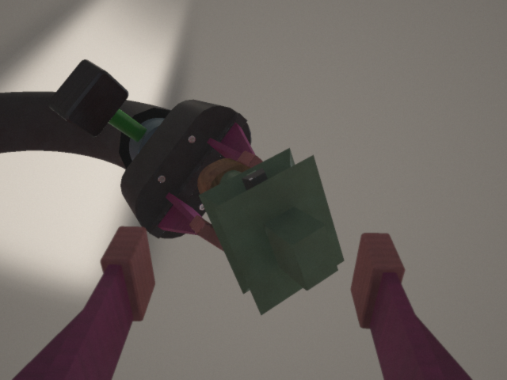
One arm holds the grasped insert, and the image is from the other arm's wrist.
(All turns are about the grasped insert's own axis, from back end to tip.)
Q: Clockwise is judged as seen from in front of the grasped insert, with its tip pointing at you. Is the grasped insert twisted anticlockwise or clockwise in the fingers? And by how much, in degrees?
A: 28° clockwise
